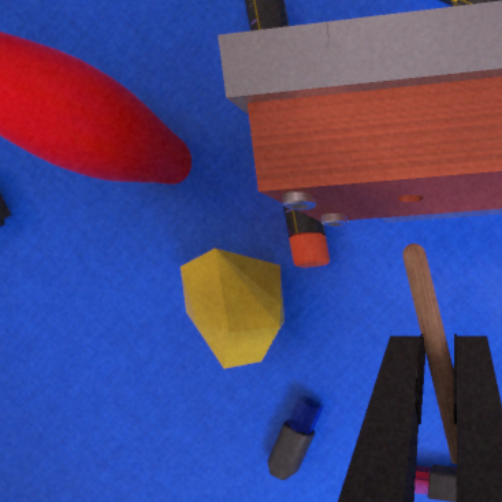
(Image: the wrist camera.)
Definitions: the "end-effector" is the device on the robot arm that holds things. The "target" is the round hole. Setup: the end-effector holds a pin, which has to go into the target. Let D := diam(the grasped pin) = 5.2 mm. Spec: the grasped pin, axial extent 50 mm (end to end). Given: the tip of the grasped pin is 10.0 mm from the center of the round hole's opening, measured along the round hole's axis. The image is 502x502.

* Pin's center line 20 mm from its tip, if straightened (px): [417, 333]
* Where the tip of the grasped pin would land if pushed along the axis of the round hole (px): [408, 197]
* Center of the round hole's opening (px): [410, 198]

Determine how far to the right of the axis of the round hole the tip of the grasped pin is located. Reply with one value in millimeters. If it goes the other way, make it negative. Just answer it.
-0.5
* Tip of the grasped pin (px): [411, 244]

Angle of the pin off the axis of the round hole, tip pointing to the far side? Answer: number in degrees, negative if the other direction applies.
+11

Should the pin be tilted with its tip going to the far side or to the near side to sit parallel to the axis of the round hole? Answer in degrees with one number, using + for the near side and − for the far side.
+11
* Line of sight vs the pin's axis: 71°

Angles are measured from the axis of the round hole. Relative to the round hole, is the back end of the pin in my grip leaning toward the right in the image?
Yes
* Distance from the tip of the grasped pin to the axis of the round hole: 0.9 mm
